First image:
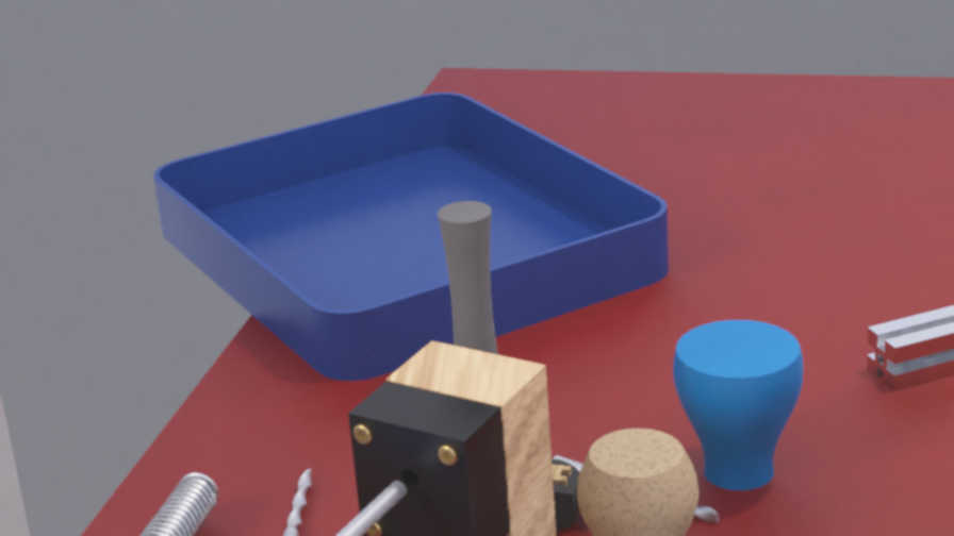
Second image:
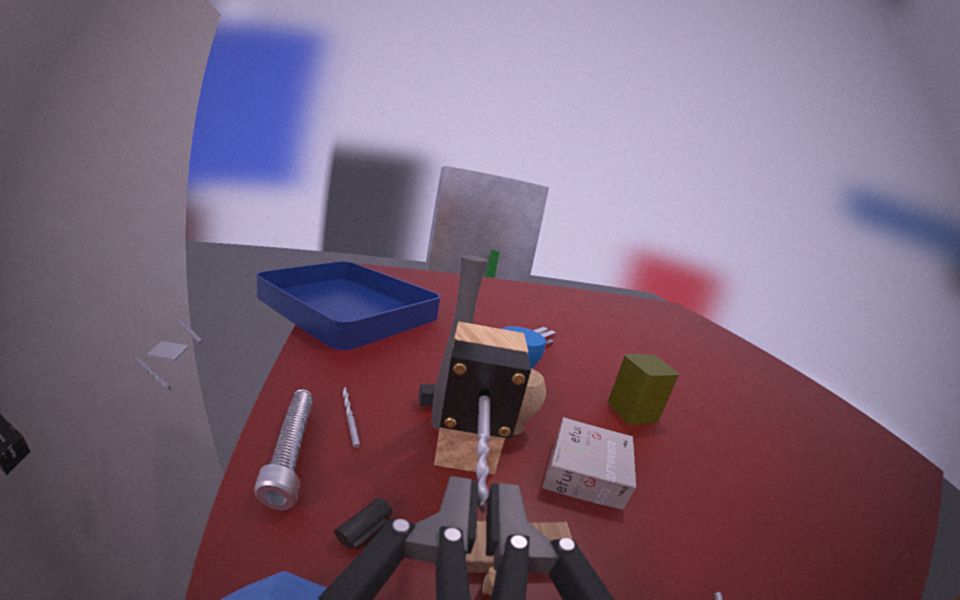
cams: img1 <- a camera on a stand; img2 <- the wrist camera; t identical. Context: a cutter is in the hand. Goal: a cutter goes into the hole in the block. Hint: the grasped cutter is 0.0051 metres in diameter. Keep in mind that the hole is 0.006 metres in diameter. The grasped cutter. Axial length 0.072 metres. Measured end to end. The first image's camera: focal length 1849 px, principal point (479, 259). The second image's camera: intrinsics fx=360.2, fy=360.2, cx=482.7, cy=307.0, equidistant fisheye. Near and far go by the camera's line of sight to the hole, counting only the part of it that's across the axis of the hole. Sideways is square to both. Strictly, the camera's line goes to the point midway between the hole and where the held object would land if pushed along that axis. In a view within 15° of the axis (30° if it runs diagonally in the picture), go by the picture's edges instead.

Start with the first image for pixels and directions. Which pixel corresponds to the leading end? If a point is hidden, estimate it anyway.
(400, 487)

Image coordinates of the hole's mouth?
(410, 477)

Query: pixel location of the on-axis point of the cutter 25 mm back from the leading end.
(354, 530)

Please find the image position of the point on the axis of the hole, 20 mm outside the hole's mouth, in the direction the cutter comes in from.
(374, 511)

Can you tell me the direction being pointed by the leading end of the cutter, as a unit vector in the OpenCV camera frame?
[0.50, -0.40, 0.77]

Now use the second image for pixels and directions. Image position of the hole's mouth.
(484, 393)

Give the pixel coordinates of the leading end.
(484, 399)

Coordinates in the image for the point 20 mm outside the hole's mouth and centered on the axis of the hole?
(484, 415)

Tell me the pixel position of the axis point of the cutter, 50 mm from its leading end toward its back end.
(483, 466)

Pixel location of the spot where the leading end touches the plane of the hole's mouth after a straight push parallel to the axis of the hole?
(484, 393)

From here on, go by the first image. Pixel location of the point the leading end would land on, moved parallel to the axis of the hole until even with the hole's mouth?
(409, 478)
